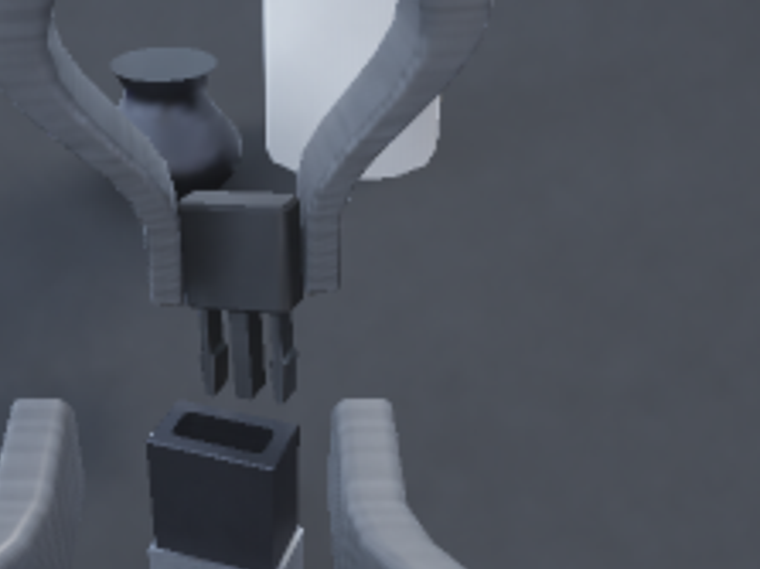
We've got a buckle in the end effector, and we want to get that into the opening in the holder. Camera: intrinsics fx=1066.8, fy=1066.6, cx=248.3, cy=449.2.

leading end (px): [250, 392]
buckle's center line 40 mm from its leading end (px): [237, 207]
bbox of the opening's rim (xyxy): [168, 410, 277, 455]
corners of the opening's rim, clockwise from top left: [186, 410], [277, 430], [262, 455], [168, 434]
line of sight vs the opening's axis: 53 degrees
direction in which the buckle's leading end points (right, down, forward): [0.07, 0.88, 0.47]
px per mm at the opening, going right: 4.7
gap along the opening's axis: 7 mm
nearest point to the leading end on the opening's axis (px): [222, 404]
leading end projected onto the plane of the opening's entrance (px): [251, 419]

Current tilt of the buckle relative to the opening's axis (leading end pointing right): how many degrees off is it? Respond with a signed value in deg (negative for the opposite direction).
+3

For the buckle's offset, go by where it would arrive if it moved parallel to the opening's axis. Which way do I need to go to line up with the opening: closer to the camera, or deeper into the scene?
Closer to the camera.

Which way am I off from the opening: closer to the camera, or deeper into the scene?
Deeper into the scene.

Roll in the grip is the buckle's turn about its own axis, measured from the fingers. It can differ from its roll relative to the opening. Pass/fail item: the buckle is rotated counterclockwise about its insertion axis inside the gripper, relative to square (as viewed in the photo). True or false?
False

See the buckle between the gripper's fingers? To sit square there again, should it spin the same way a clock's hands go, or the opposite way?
It should spin the opposite way to a clock's hands, by 28°.

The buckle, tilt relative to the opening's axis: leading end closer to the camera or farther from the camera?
closer

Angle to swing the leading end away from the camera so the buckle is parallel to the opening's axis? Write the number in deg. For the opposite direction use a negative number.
+9

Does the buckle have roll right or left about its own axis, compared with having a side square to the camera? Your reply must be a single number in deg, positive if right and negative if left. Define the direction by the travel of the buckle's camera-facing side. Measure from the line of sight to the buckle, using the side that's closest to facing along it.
-23

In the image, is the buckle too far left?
No

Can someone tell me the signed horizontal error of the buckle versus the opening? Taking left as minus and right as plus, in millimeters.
+6 mm
